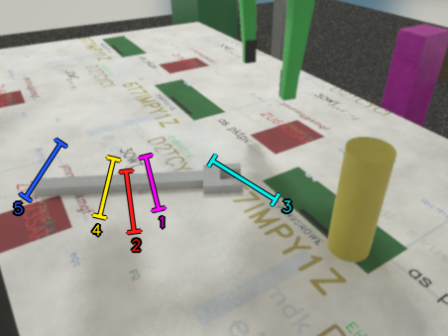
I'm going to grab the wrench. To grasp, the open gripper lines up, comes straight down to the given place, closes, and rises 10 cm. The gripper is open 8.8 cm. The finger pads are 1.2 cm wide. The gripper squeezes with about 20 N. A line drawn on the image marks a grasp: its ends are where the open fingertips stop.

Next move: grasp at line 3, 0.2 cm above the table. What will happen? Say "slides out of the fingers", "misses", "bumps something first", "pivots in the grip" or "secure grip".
pivots in the grip
